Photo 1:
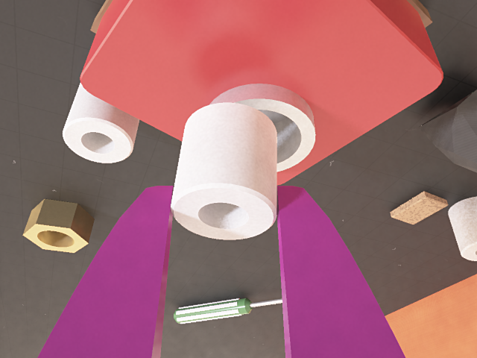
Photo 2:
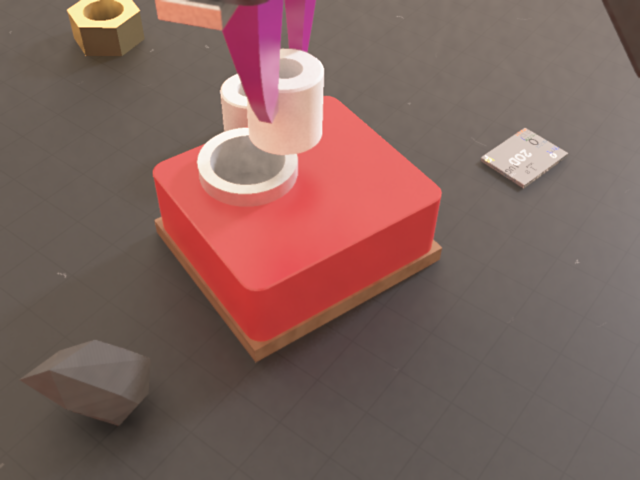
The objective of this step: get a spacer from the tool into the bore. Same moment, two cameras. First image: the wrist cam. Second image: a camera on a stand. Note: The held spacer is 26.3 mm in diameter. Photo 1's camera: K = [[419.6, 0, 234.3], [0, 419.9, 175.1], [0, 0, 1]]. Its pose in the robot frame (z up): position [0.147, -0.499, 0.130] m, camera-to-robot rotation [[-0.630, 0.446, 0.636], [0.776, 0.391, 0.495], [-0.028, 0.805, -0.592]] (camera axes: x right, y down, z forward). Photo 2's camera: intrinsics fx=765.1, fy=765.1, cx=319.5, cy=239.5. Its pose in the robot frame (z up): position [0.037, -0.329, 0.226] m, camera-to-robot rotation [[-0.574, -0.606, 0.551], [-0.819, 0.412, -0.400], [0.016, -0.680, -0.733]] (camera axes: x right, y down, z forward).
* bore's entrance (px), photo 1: (258, 140)
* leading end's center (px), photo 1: (230, 136)
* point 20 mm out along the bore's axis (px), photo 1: (258, 192)
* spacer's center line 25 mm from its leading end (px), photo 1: (223, 211)
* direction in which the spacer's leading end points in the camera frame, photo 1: [0.06, -0.81, 0.59]
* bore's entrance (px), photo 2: (247, 159)
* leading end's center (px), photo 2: (285, 131)
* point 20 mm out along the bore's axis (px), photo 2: (244, 115)
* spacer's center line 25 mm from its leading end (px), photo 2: (284, 71)
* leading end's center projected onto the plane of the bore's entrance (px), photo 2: (285, 151)
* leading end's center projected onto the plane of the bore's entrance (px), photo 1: (231, 113)

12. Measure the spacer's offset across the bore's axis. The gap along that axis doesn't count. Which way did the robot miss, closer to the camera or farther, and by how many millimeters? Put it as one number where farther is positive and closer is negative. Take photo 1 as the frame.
-12 mm

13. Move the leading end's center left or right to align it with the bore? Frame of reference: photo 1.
right

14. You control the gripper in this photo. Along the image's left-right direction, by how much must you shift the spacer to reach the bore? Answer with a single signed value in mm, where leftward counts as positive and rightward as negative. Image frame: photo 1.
-8 mm

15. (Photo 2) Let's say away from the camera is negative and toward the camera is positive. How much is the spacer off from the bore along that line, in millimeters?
-4 mm

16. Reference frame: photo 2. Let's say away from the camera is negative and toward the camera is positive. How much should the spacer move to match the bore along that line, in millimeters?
+4 mm
